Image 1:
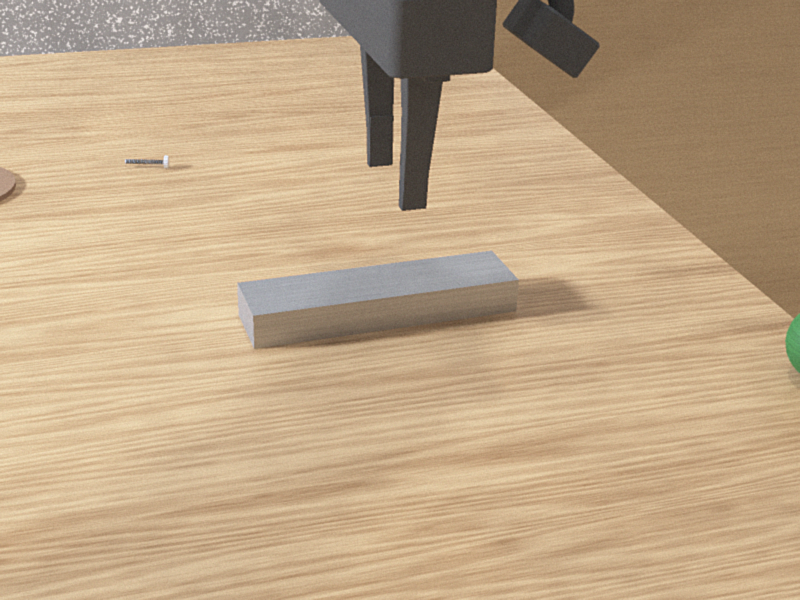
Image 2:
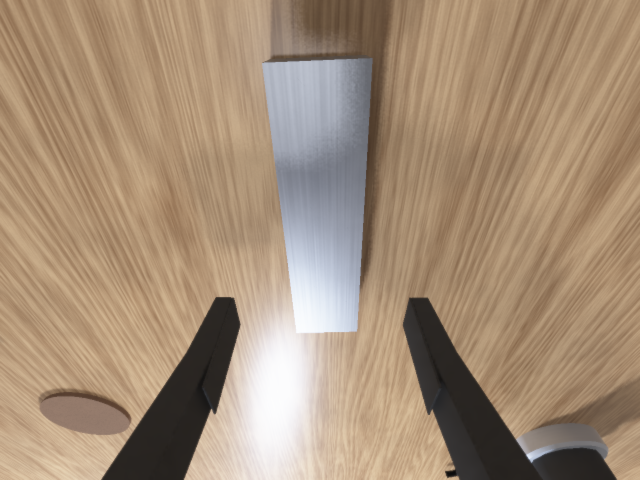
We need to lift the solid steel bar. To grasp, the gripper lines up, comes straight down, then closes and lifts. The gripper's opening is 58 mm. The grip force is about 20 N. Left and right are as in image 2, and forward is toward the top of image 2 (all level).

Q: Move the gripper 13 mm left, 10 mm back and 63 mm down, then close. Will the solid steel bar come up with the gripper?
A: No.
